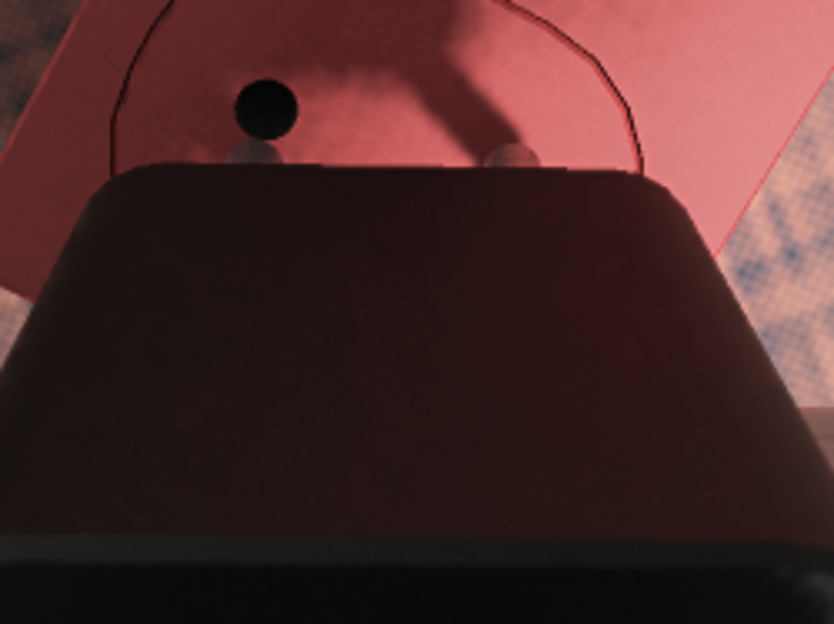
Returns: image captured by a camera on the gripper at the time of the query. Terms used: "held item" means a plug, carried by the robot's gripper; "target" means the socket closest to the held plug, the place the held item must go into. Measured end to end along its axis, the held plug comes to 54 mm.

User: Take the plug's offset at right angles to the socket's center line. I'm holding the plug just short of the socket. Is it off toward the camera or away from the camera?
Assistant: It's off toward the camera.
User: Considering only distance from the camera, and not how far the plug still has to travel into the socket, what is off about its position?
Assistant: It is too close to the camera
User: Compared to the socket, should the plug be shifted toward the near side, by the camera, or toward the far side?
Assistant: Toward the far side, 0.7 mm.
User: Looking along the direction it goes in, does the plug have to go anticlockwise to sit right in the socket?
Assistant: No
